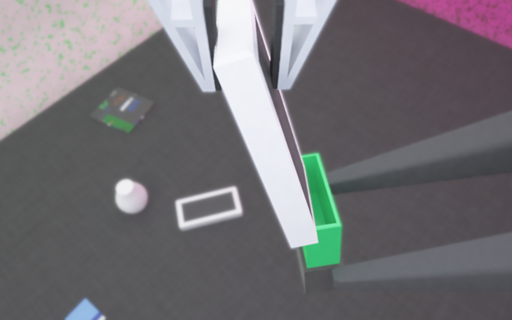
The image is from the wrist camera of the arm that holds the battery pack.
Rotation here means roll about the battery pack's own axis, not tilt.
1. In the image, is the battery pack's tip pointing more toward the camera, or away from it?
away

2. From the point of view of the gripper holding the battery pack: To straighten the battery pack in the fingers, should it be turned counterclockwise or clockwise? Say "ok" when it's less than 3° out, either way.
ok
